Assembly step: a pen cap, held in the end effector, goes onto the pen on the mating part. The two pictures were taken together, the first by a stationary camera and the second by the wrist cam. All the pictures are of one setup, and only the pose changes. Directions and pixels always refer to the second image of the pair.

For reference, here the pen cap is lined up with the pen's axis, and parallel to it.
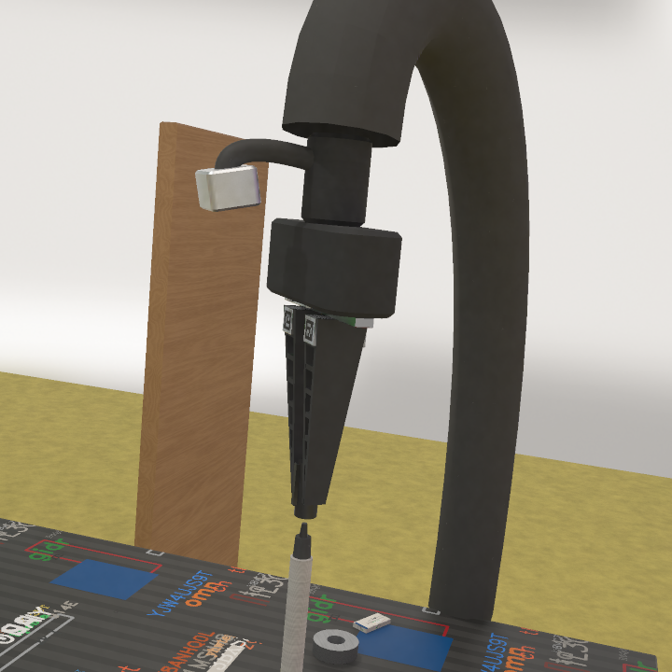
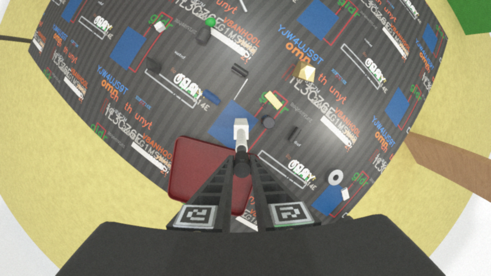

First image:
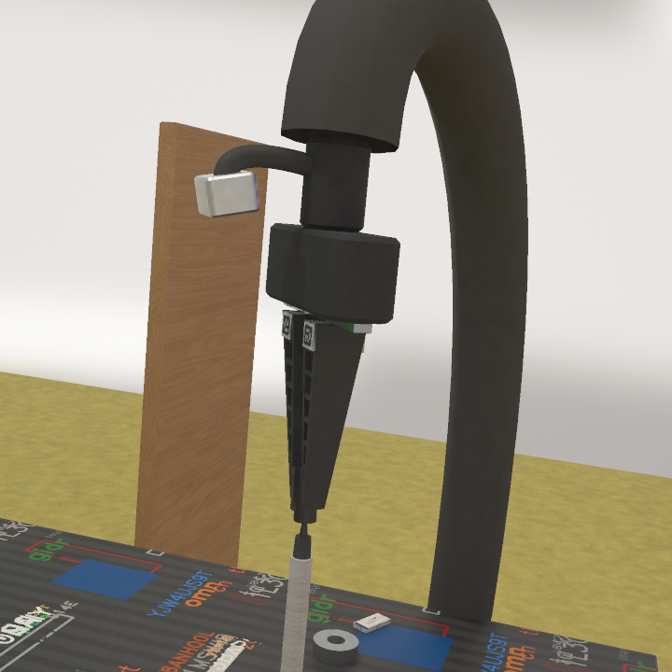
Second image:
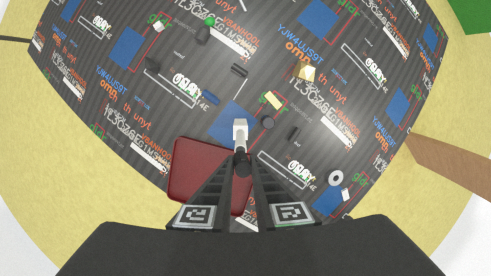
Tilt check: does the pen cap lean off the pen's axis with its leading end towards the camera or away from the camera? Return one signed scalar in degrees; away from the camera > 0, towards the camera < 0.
0
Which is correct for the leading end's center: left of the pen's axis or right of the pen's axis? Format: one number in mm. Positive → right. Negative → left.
0
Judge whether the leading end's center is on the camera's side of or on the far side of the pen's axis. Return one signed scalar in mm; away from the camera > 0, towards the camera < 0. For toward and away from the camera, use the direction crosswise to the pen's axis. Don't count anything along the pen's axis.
0

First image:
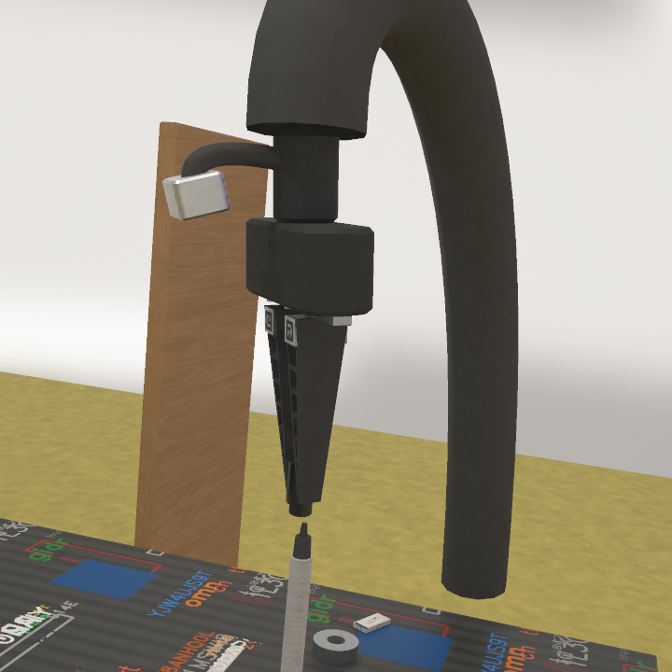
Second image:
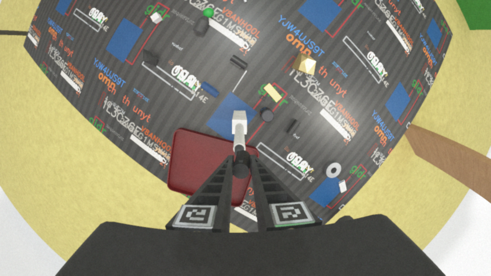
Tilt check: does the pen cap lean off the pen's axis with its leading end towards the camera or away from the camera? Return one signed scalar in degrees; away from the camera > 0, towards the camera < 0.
2
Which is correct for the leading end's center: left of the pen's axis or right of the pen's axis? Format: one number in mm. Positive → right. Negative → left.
4
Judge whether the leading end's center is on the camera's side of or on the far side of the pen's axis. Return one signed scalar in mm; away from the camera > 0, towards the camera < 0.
-2
